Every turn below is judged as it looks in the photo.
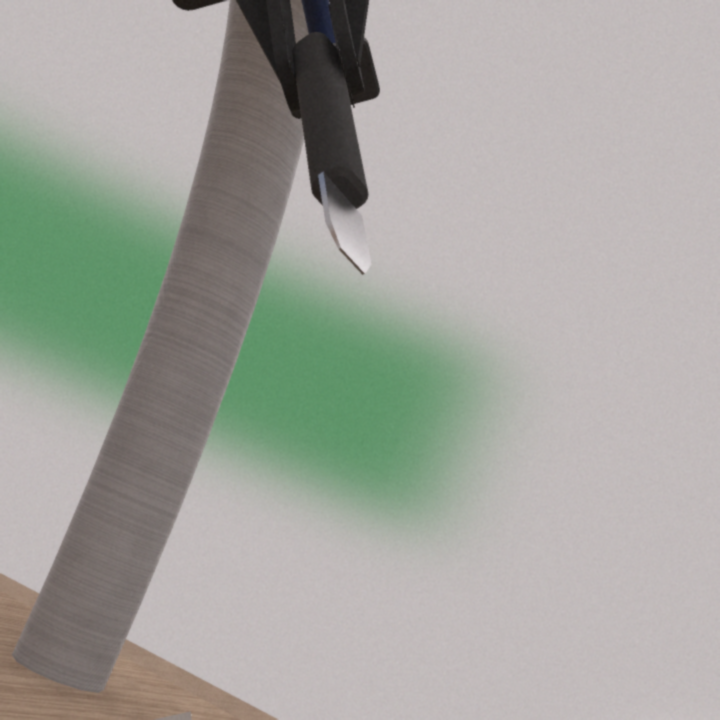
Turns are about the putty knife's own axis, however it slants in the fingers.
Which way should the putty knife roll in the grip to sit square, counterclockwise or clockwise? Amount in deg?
clockwise, 21.2 degrees
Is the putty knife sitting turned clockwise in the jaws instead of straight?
no
